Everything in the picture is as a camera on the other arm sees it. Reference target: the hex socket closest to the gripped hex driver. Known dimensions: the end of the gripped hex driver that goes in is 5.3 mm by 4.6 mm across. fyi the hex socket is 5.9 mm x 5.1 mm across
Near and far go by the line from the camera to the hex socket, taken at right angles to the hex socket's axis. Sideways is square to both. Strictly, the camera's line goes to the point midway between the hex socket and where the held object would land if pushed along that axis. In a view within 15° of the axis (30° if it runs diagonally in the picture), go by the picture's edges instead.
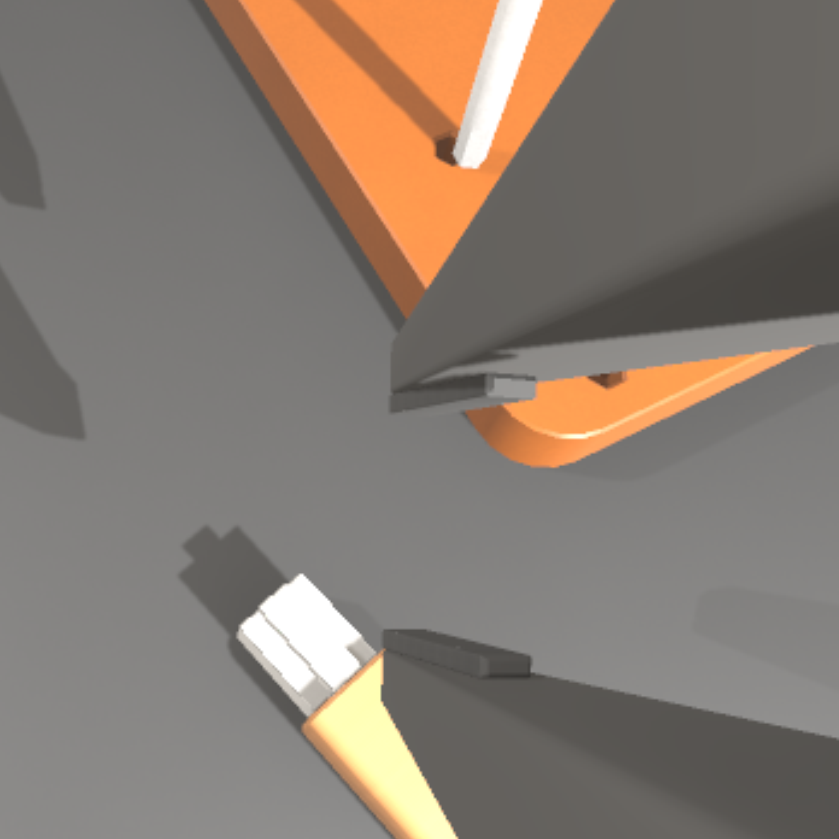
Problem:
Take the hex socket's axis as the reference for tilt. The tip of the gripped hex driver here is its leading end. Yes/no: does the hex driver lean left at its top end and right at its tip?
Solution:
yes
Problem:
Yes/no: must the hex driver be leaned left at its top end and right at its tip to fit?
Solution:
no
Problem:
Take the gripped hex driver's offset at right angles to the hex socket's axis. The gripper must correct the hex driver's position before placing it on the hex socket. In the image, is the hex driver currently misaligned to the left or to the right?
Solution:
To the right
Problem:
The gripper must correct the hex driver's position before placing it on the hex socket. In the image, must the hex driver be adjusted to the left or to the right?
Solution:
To the left
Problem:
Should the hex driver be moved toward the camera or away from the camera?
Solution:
away from the camera
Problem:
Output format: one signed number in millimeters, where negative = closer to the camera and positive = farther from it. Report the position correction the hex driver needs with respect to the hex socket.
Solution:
1
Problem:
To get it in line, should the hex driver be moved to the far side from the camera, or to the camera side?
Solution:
To the far side from the camera, 1 mm.
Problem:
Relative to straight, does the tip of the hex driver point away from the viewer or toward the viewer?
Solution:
away
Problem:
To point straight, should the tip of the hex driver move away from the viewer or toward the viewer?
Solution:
toward
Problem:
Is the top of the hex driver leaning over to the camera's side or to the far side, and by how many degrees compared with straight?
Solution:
To the camera's side, 3 degrees.
